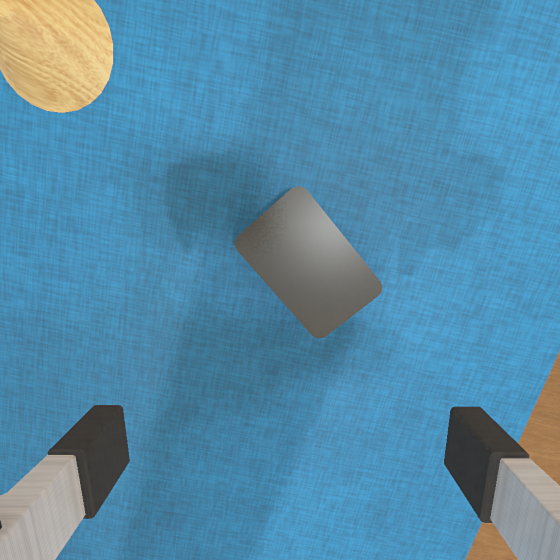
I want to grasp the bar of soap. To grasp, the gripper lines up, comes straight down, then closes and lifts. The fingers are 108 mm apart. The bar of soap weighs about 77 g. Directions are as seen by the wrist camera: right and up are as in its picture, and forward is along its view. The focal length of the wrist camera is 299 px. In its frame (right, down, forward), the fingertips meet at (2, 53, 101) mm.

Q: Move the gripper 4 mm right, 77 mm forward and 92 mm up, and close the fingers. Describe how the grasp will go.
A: It slips out as the fingers close.

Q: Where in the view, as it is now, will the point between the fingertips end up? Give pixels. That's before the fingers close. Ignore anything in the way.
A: (290, 214)

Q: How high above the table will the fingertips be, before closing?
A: 13 mm

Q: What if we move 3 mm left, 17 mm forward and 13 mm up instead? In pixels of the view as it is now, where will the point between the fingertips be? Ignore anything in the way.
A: (277, 380)

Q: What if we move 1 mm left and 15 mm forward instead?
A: (281, 414)

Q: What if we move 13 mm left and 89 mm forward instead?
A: (261, 362)

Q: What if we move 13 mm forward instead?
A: (284, 417)

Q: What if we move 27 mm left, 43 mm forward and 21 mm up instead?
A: (227, 345)

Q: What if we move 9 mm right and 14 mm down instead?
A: (311, 475)

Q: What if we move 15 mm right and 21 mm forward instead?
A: (320, 409)
